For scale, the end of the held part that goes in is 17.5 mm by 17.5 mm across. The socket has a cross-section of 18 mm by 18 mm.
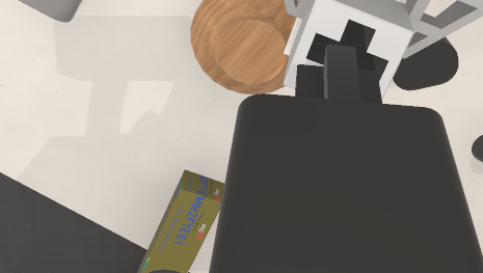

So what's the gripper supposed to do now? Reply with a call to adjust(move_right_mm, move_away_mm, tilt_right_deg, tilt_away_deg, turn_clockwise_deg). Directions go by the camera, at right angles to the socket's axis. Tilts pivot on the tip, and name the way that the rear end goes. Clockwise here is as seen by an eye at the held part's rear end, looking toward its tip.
adjust(2.6, -1.9, -2, -9, 15)
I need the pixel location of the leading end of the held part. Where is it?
(335,79)
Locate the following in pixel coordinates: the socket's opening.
(347,59)
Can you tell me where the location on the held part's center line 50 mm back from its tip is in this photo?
(345,249)
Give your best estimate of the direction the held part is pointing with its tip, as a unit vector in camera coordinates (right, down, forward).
[-0.05, -0.60, 0.80]
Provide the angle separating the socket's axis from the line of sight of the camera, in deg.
20.5°
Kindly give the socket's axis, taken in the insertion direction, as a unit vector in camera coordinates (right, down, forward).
[-0.01, -0.46, 0.89]
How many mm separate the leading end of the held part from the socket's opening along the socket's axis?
7.1 mm
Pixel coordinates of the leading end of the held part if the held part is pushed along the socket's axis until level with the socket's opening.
(336,67)
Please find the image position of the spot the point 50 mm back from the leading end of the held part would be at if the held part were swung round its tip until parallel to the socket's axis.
(333,208)
